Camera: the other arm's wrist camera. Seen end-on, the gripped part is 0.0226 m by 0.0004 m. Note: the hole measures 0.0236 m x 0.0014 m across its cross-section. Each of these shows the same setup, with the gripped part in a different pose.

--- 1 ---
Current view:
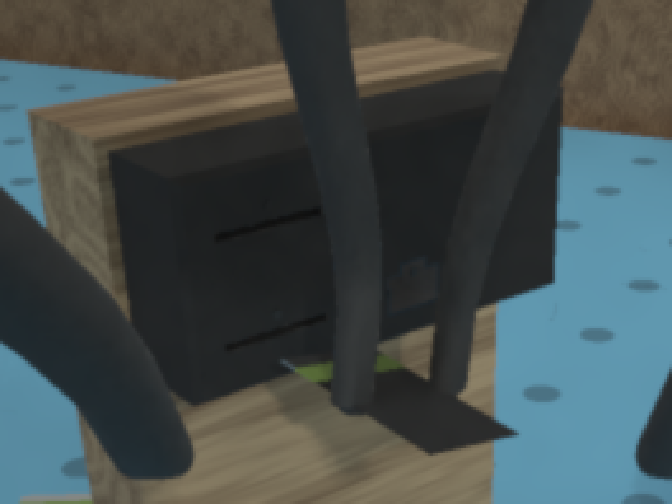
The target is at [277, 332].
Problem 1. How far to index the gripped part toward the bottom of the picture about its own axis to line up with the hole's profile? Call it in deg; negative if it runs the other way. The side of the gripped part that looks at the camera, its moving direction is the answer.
+12
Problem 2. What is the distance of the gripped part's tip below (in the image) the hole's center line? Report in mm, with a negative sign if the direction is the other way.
-1.0
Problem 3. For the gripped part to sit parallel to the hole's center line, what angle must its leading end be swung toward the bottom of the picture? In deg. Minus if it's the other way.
+2
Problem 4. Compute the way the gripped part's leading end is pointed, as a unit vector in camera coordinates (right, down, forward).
[-0.68, -0.46, 0.57]

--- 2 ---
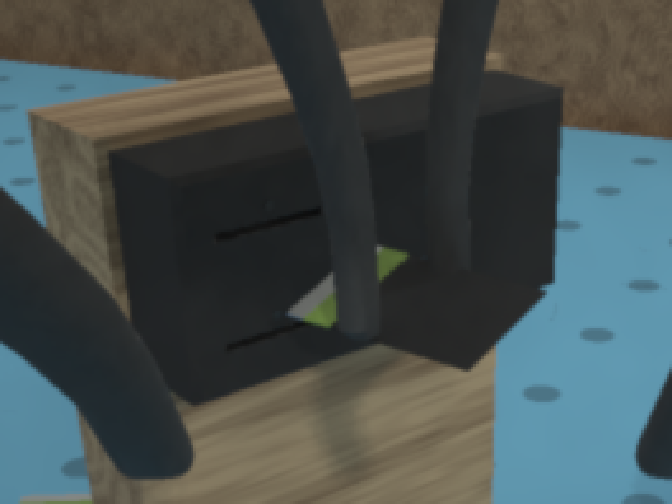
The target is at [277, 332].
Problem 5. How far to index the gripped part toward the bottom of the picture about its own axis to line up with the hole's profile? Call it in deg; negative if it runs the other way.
-16
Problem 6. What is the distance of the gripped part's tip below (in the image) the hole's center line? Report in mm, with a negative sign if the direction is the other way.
-13.1
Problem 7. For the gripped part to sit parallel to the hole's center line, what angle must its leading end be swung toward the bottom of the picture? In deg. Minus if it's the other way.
-7
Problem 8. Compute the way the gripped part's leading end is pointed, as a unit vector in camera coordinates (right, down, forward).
[-0.78, -0.31, 0.55]

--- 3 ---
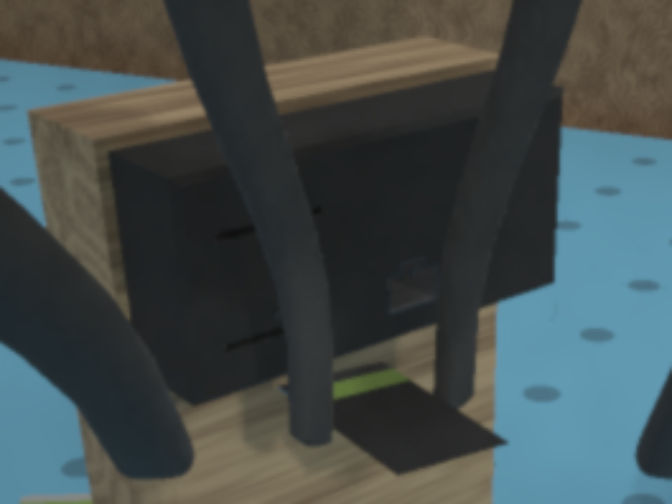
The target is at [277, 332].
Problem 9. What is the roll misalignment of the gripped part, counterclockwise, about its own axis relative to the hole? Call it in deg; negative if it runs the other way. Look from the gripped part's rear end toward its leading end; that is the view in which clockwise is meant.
-3
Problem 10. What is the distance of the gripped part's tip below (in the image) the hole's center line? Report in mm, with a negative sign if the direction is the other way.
+2.1
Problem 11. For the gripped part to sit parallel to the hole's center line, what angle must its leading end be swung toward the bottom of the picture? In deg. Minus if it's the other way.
+3
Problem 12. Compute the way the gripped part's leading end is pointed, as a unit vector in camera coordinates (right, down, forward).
[-0.56, -0.43, 0.71]

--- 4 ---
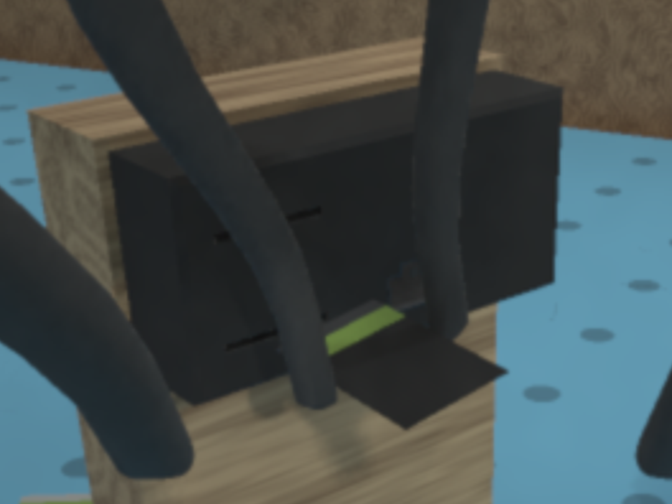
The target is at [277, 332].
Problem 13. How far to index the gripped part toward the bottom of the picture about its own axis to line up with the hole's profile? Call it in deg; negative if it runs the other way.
-10
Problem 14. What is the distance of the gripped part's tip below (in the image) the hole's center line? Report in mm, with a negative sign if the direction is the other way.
-5.7
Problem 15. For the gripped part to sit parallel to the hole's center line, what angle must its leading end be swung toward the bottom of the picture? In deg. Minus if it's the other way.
+2
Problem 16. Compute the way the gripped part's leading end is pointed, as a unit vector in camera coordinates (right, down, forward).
[-0.61, -0.42, 0.68]

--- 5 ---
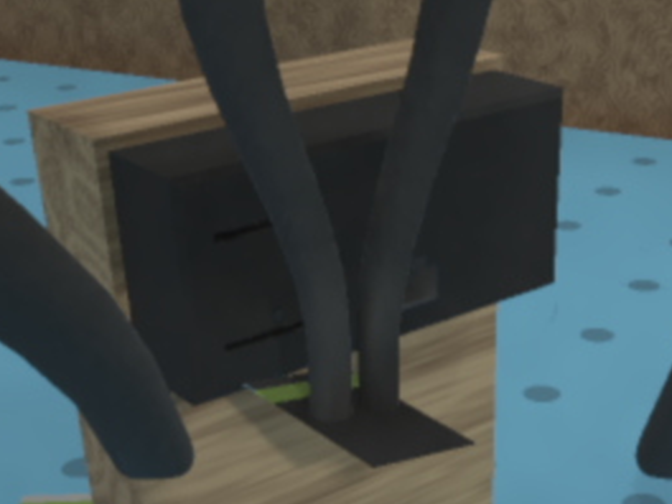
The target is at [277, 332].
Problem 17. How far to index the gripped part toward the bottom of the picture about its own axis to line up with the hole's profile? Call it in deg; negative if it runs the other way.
+8
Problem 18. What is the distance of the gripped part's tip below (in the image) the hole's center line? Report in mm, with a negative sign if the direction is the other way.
+5.6
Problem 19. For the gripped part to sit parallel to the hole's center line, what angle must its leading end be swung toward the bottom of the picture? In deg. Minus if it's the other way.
+1
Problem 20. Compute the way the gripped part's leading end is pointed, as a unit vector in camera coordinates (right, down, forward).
[-0.62, -0.41, 0.67]

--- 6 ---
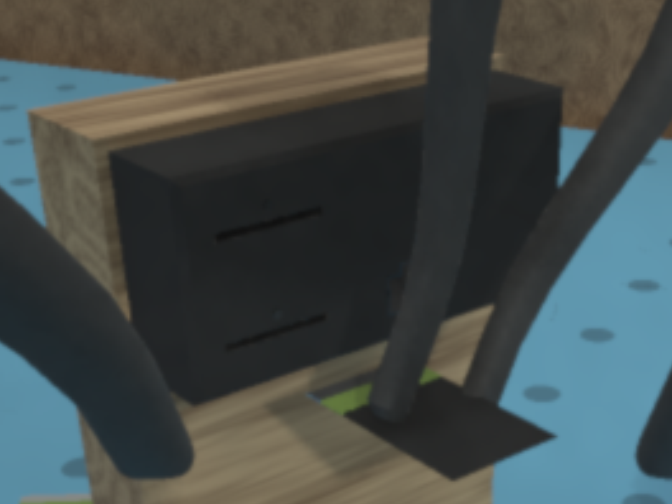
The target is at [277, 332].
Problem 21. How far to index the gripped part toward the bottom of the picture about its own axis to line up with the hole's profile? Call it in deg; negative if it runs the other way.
0
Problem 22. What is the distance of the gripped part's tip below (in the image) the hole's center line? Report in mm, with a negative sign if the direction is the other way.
-0.1
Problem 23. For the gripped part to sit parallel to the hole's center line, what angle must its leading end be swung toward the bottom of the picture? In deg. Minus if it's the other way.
0
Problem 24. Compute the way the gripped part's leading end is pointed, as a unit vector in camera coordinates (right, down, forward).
[-0.63, -0.40, 0.67]

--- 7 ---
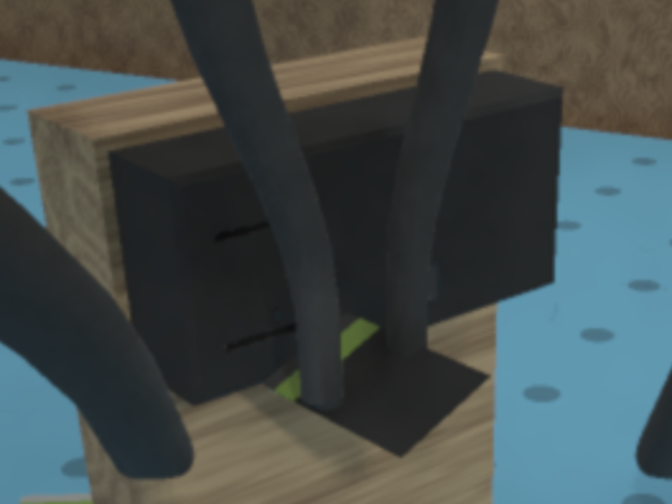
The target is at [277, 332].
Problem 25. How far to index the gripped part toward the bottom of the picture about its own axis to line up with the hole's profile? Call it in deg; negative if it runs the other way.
-21
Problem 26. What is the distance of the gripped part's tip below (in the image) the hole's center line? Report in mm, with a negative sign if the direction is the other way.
+0.2
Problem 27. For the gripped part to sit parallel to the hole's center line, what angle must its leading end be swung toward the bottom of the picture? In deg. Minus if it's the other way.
-2
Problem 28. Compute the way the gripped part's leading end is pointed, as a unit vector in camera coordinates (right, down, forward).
[-0.67, -0.37, 0.65]
